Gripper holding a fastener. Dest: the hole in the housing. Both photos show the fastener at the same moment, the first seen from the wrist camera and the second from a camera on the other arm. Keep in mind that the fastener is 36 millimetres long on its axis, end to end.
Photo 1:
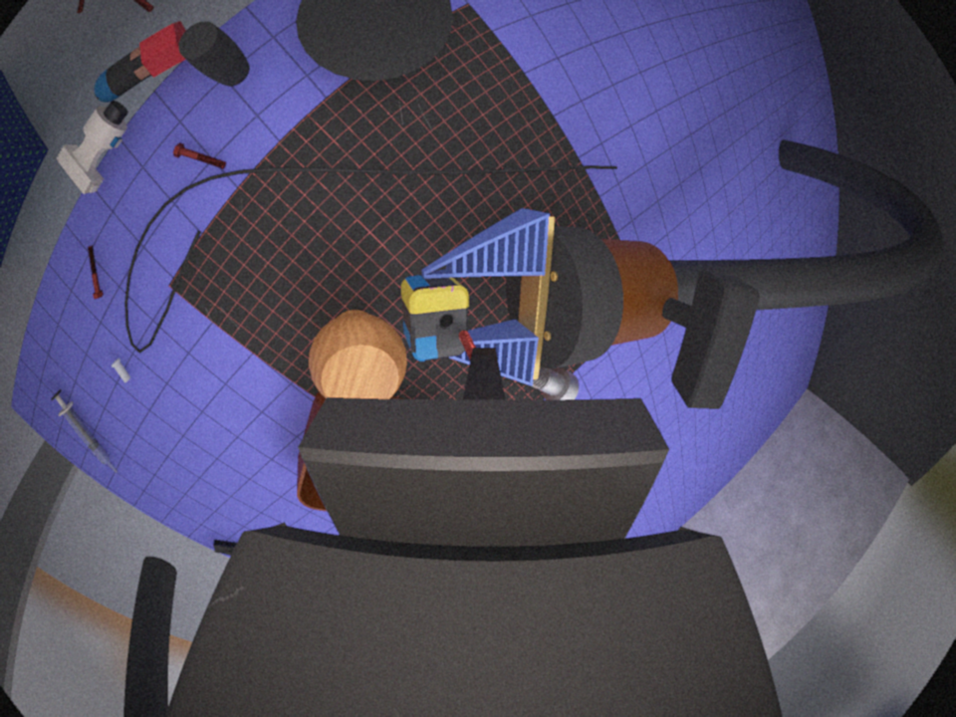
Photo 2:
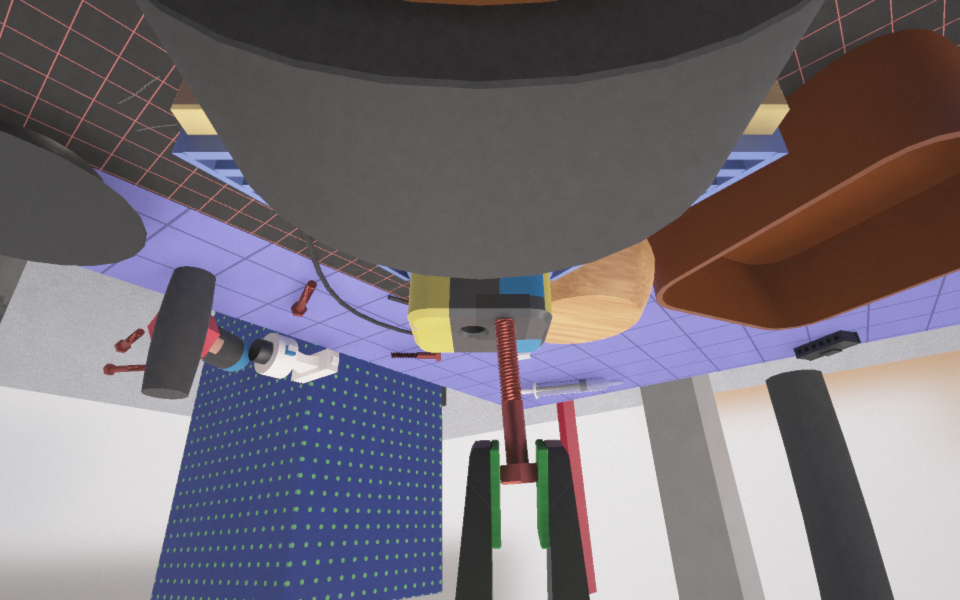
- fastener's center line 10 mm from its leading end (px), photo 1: (469, 345)
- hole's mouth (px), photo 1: (447, 321)
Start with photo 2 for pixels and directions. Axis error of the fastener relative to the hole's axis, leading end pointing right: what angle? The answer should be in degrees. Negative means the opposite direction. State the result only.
-4
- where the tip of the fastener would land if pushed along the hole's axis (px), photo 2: (504, 319)
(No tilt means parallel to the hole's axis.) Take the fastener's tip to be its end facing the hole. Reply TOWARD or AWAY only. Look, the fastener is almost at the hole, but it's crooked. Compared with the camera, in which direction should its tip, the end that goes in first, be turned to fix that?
AWAY
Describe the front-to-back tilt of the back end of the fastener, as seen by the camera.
Leaning away from the camera
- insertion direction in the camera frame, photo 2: [0.00, -0.90, 0.44]
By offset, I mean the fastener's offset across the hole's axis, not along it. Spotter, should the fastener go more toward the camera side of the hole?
No
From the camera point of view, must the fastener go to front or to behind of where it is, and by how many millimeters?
To behind, 7.5 mm
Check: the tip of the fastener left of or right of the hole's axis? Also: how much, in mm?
right, 7.6 mm
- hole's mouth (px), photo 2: (473, 332)
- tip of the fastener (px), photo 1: (463, 334)
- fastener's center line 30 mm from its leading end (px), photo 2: (516, 453)
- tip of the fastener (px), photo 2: (504, 321)
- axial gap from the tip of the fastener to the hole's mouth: 0.4 mm
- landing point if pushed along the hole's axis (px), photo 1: (463, 334)
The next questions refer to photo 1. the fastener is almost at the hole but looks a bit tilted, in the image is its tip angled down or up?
its tip is angled up.
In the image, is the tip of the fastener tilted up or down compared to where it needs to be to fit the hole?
up
